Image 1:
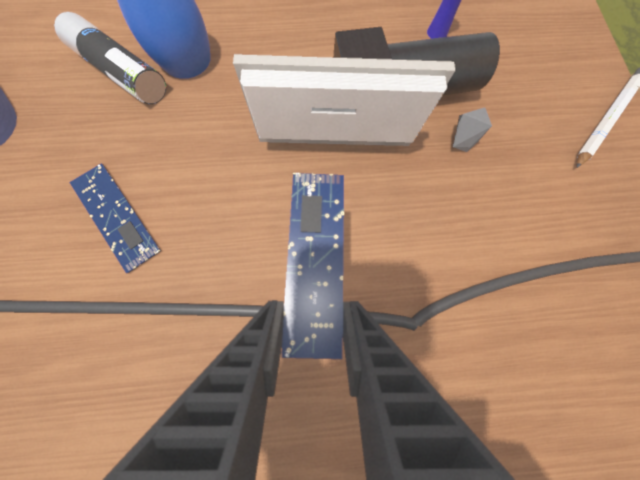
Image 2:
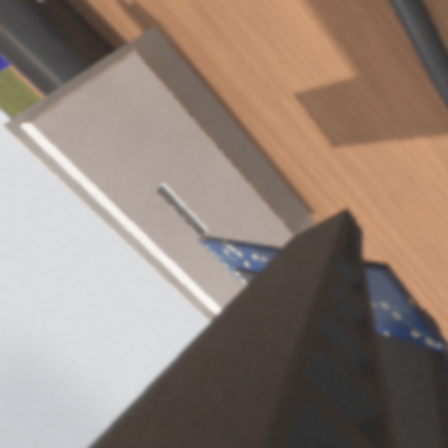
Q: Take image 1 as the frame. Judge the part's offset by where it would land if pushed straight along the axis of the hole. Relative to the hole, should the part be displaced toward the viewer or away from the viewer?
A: Away from the viewer

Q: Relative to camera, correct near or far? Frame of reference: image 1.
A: Far

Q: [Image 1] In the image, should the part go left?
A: No

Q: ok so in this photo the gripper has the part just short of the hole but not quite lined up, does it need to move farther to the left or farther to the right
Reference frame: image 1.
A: farther to the right

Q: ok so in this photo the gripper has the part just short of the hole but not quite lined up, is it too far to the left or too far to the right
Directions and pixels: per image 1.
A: too far to the left
